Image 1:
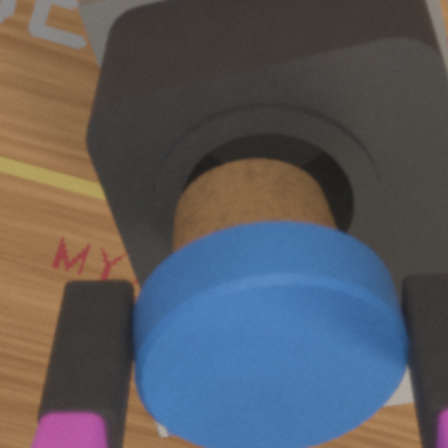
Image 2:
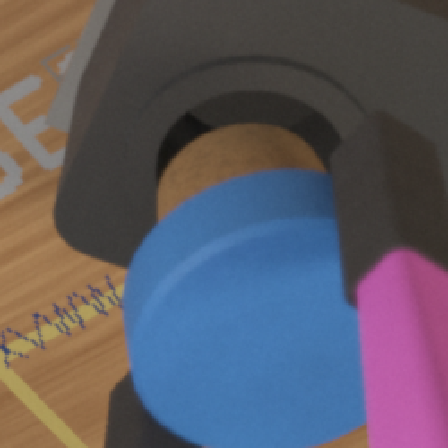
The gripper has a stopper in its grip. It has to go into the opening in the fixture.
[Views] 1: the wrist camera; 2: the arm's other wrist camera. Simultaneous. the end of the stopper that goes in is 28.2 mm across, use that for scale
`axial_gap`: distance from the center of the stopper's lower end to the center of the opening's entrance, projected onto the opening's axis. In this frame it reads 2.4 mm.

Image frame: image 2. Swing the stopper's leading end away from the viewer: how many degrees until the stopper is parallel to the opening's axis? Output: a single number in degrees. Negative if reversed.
+1

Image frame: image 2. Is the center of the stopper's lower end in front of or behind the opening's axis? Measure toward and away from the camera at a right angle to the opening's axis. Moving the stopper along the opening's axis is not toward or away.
behind

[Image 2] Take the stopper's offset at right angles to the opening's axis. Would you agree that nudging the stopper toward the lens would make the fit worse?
No
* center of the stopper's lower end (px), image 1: (251, 216)
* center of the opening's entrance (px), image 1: (267, 207)
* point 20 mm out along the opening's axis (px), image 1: (269, 286)
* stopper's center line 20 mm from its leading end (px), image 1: (264, 311)
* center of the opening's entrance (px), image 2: (252, 172)
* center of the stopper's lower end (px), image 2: (241, 194)
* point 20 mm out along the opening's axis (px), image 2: (253, 261)
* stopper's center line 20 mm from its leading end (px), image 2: (268, 286)
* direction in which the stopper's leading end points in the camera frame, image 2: [-0.17, -0.45, 0.88]
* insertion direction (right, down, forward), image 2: [0.01, -0.45, 0.89]
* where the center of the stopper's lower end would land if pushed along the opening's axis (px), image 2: (241, 184)
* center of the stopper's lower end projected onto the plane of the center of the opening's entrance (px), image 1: (250, 207)
